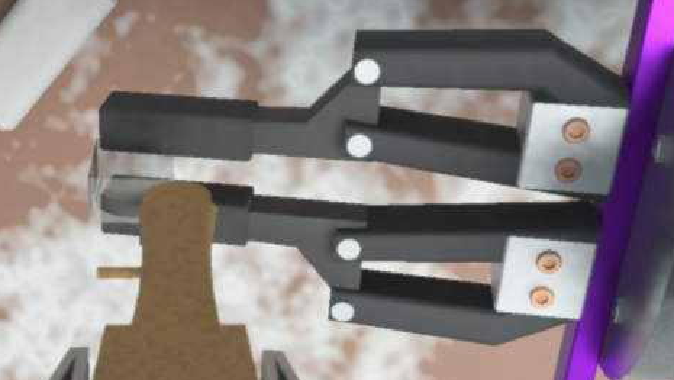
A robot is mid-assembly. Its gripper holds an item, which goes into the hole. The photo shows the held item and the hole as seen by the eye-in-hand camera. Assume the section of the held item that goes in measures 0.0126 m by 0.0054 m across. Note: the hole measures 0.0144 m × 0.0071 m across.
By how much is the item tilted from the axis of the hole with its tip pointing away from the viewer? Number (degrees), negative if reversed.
0
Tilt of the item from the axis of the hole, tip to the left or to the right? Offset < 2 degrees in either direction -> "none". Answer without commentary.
none
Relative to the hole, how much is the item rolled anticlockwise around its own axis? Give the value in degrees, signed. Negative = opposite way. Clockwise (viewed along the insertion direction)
1
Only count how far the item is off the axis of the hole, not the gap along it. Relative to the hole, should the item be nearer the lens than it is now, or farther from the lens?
Farther
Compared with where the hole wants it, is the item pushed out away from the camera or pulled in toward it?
Pulled in
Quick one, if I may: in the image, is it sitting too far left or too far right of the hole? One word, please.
right
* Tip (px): (177, 193)
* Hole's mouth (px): (130, 201)
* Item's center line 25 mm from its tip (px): (176, 255)
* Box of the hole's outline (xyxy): [95, 185, 165, 217]
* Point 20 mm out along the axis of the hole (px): (124, 247)
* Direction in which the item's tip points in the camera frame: [0.05, -0.50, 0.87]
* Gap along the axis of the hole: 9.9 mm
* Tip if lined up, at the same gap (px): (127, 223)
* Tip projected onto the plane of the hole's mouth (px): (178, 172)
